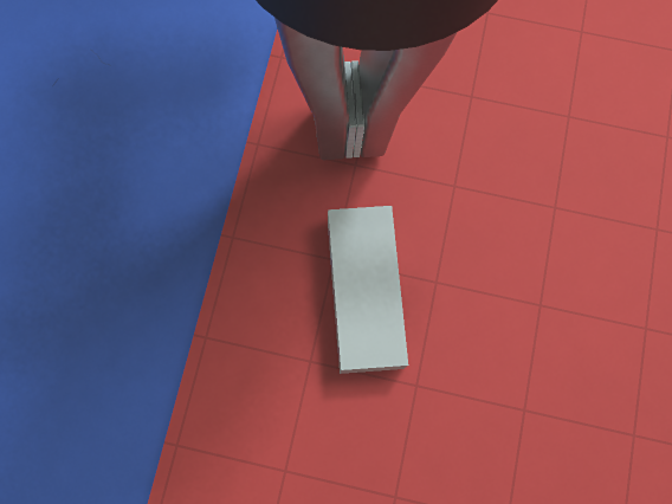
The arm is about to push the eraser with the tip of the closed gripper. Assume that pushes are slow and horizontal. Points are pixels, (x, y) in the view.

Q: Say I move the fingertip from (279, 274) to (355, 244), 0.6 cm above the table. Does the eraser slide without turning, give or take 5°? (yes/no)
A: no
